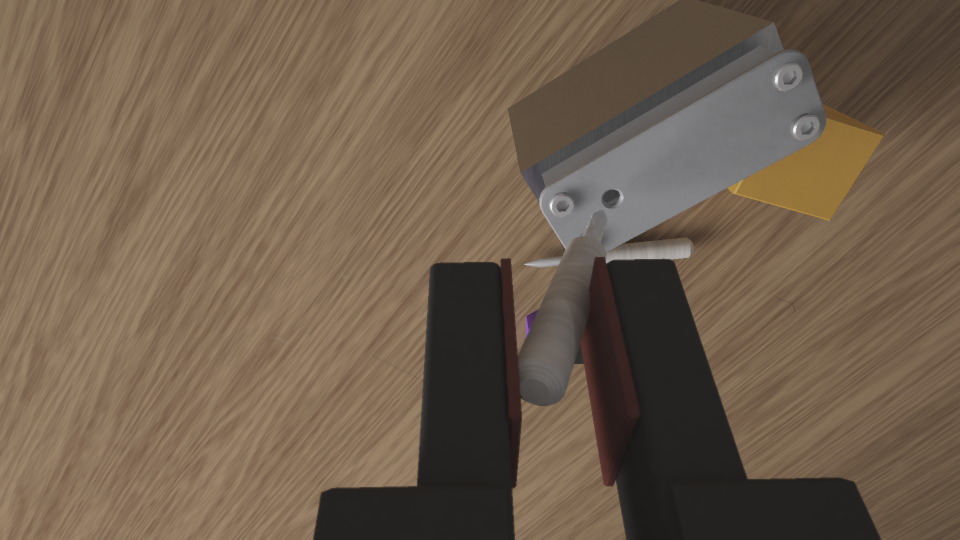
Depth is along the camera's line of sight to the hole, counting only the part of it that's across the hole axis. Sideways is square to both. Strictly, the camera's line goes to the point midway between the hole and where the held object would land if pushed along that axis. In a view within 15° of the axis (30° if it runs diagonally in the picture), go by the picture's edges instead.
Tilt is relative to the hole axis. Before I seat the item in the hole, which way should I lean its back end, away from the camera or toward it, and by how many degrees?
Away from the camera, by 10 degrees.
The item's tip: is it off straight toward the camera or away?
Away, by 10°.
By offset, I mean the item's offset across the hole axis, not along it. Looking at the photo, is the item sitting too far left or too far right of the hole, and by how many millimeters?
Too far left, 3.5 mm
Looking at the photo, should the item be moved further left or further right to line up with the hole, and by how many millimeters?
Further right, 3.5 mm
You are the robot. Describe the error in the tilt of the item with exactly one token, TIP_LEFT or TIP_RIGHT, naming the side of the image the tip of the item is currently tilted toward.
TIP_RIGHT
